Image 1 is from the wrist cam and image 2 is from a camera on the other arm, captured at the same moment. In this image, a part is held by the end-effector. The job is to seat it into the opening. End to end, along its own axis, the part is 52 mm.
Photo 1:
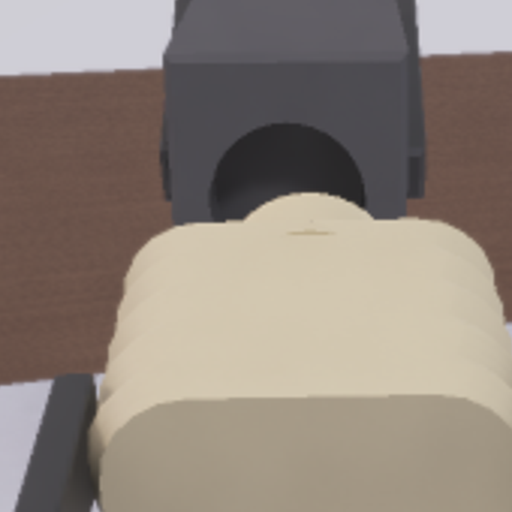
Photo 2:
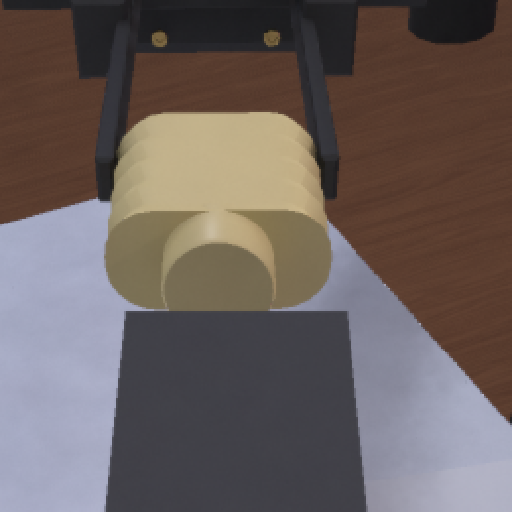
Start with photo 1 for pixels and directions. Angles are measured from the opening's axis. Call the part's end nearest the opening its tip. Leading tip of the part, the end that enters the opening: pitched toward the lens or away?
Toward the lens
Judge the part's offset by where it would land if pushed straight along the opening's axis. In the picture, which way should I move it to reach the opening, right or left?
left
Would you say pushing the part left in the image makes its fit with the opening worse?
No
